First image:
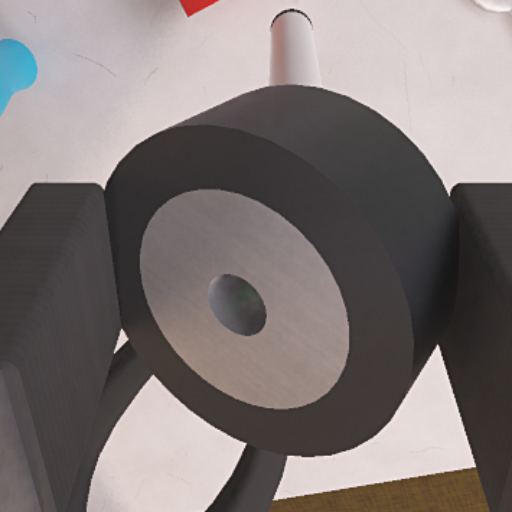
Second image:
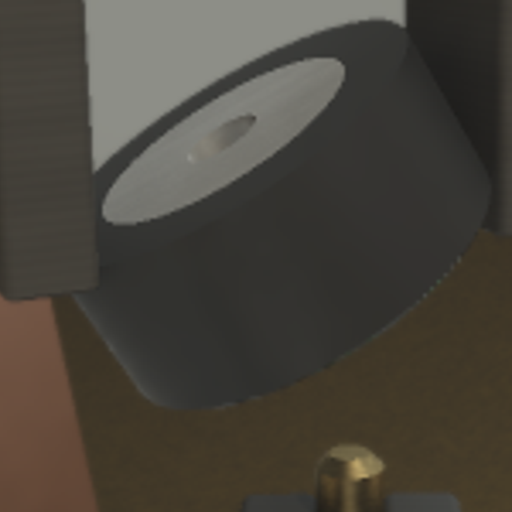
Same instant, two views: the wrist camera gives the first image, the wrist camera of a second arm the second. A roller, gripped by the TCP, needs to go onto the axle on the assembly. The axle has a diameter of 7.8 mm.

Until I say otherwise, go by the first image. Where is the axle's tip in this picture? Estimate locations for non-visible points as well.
(305, 233)
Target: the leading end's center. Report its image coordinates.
(310, 240)
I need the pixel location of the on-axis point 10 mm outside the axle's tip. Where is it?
(307, 263)
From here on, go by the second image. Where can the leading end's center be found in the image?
(310, 277)
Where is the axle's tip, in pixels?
(349, 452)
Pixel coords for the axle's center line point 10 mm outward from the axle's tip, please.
(347, 368)
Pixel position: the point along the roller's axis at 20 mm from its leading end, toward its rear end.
(221, 138)
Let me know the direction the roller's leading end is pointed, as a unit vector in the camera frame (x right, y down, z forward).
[0.51, 0.80, 0.32]
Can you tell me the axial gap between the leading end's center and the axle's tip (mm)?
18.2 mm
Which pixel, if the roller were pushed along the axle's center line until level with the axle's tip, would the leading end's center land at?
(313, 425)
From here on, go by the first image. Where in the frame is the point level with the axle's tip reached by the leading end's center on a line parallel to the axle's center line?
(305, 185)
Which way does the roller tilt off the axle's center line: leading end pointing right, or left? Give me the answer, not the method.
right
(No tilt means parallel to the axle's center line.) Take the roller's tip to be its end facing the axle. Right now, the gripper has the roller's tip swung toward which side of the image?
Right
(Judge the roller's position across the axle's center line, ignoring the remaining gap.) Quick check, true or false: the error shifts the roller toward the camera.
True
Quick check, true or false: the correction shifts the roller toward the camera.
False
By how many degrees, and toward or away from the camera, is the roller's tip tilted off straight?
6 degrees, away from the camera.
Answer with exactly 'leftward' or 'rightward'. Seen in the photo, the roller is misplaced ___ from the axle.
rightward
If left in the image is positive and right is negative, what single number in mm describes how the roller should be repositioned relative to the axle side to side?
+0.7 mm
